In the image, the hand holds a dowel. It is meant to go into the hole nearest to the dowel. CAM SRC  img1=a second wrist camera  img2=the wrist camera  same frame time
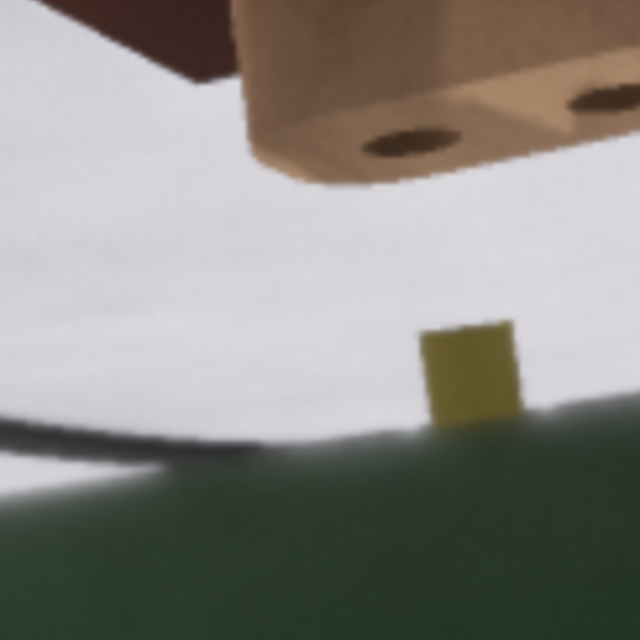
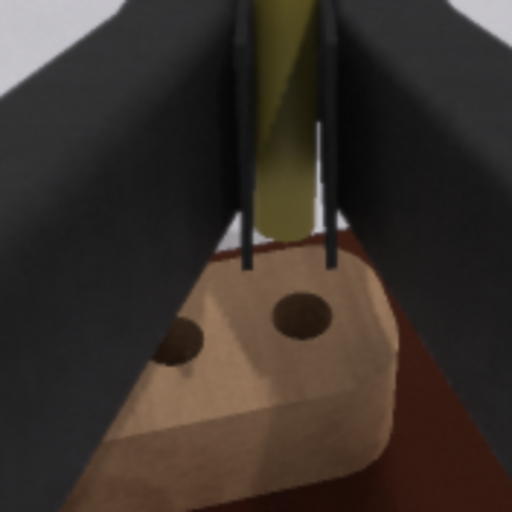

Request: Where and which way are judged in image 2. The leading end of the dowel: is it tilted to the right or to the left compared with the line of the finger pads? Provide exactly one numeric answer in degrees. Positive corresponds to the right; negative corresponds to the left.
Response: -1.0

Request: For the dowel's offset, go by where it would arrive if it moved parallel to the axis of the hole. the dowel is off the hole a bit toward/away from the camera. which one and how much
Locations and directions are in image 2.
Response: away, 1.9 mm

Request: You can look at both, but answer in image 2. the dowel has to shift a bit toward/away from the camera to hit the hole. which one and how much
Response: toward, 1.9 mm

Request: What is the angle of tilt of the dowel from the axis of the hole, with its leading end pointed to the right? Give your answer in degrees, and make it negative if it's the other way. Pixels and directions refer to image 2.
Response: -0.7

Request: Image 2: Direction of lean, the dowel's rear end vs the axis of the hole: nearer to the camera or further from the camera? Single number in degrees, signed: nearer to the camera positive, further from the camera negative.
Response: -10.2

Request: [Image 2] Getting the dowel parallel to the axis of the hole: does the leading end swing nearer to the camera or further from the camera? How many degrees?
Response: Further, 10.2 deg
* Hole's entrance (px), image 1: (411, 143)
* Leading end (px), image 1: (465, 326)
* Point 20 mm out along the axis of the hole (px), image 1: (453, 444)
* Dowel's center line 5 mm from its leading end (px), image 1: (475, 401)
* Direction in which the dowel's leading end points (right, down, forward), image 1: [-0.14, -0.99, -0.02]
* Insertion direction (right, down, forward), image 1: [-0.14, -0.98, 0.15]
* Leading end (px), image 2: (285, 223)
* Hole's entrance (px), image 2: (302, 315)
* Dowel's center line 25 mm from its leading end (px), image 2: (286, 4)
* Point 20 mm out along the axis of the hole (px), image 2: (302, 181)
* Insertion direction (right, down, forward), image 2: [0.00, 0.77, 0.64]
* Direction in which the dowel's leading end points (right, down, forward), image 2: [-0.01, 0.87, 0.49]
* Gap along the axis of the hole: 12.2 mm
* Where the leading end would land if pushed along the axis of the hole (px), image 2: (286, 302)
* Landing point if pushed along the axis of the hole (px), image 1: (439, 146)

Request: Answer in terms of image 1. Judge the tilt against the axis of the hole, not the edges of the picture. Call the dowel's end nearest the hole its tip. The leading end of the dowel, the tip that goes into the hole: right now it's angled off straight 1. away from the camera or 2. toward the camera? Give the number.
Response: 2
